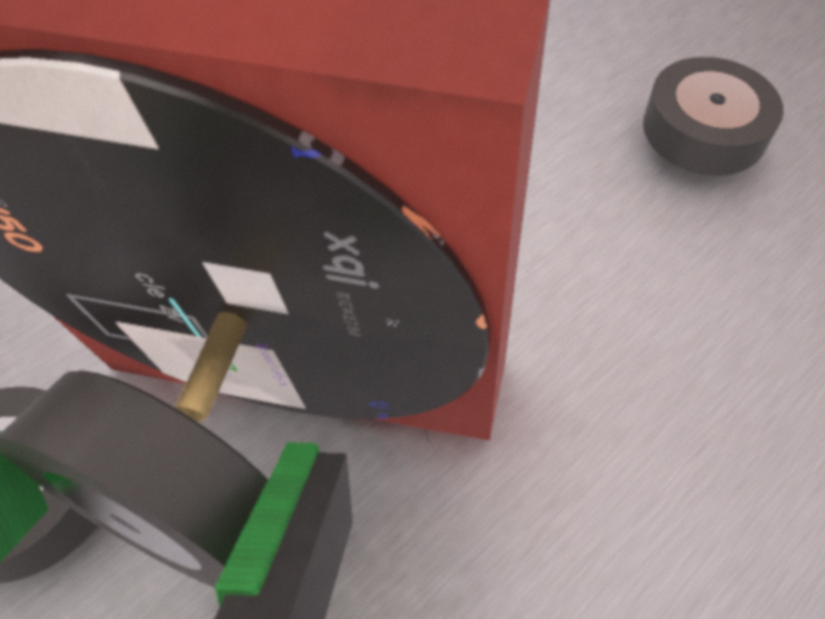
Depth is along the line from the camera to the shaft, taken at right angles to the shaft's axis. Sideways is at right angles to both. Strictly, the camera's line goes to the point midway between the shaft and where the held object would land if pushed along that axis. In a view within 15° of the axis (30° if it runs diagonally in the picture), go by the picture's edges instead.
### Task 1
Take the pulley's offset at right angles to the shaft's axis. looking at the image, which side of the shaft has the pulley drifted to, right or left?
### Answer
right
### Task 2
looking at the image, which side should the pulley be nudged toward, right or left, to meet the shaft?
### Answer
left
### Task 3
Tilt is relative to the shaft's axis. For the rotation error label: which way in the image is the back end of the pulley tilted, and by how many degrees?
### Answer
Left, 16°
